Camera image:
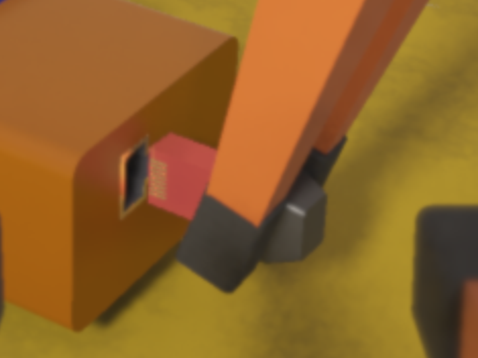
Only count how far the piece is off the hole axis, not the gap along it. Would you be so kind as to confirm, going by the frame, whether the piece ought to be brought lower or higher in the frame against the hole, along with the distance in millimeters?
Lower, 3.3 mm
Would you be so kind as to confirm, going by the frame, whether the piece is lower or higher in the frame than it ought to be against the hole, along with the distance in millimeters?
Higher, 3.3 mm
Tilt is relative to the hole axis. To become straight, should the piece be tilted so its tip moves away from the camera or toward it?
It should be tilted so its tip moves toward the camera.
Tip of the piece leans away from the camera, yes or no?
Yes
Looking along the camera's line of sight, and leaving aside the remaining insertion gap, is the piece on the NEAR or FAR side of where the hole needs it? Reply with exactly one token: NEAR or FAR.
FAR
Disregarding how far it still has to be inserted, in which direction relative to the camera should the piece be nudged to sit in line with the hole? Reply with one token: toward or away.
toward
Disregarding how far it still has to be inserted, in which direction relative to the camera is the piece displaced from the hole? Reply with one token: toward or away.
away
